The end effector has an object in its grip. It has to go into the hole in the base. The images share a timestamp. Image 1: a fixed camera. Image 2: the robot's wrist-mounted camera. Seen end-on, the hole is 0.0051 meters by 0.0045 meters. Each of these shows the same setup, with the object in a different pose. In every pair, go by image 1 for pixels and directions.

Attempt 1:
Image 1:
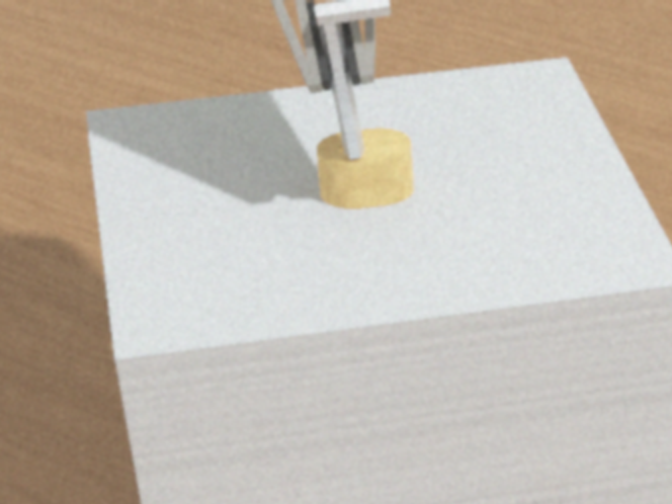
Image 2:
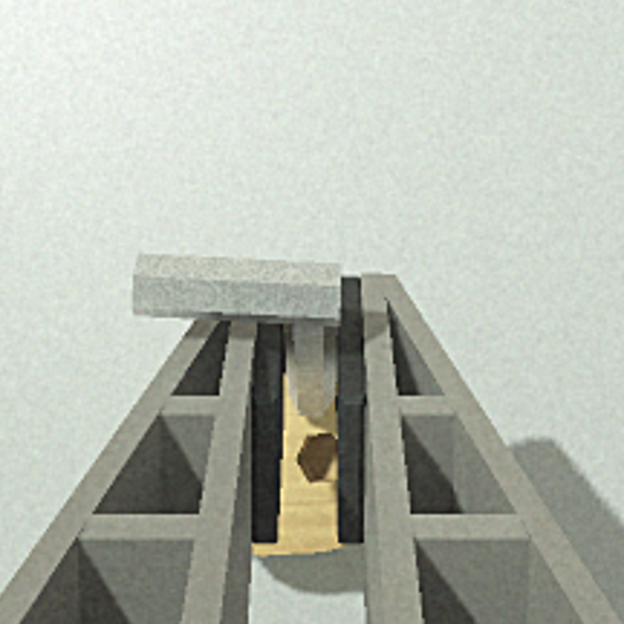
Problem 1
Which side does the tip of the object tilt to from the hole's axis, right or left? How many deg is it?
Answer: right, 5 degrees
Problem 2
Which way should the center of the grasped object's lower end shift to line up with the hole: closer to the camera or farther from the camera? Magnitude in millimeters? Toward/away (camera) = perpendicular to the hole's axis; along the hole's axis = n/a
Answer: farther, 5.8 mm
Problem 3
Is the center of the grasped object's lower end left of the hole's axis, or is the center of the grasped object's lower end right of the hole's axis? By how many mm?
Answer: right, 1.1 mm
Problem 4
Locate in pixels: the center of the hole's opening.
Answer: (349, 147)

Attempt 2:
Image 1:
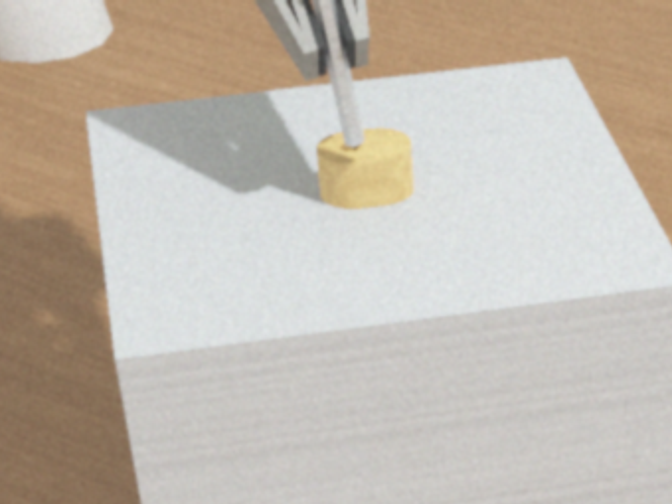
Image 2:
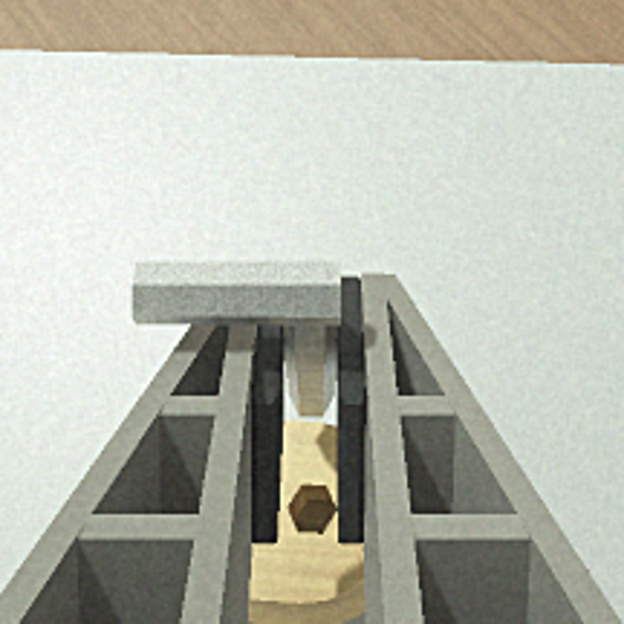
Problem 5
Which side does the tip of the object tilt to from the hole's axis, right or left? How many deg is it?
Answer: right, 7 degrees
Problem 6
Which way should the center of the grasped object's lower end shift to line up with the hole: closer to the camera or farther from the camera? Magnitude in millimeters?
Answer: farther, 9.1 mm
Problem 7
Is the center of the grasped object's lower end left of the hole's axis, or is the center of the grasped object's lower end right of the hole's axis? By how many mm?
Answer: right, 1.4 mm
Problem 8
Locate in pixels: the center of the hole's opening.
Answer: (349, 147)

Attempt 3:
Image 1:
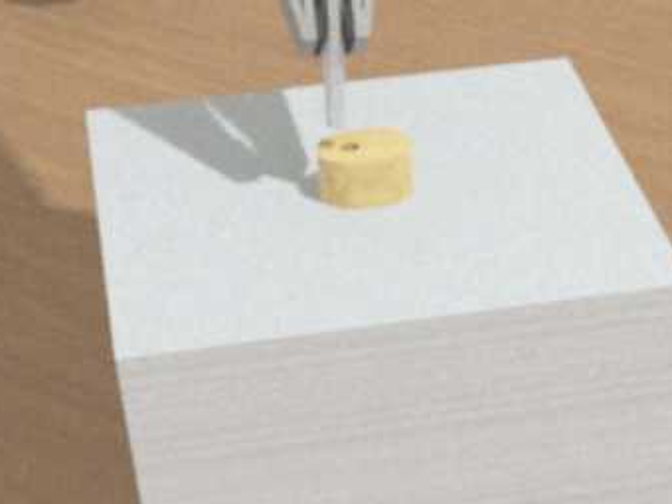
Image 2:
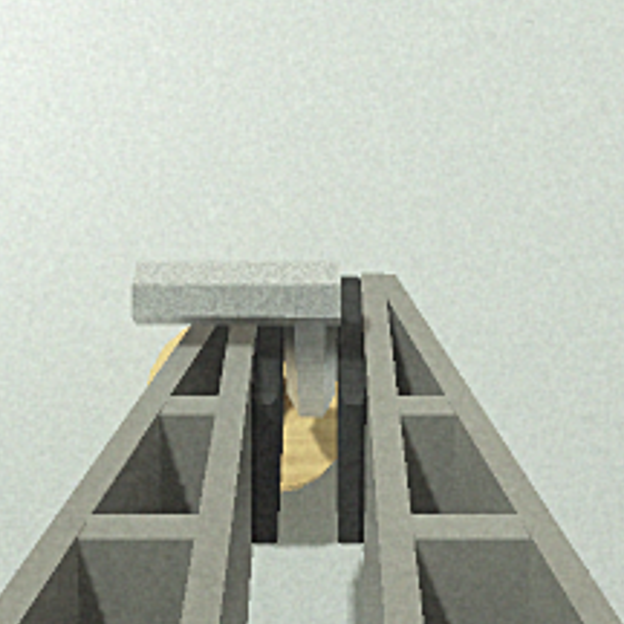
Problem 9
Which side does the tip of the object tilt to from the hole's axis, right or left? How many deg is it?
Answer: left, 3 degrees
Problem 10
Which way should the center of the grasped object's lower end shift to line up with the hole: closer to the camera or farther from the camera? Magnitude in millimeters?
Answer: farther, 0.1 mm
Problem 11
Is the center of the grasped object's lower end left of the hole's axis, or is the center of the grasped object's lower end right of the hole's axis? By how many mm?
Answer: left, 2.8 mm
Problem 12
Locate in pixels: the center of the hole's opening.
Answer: (349, 147)
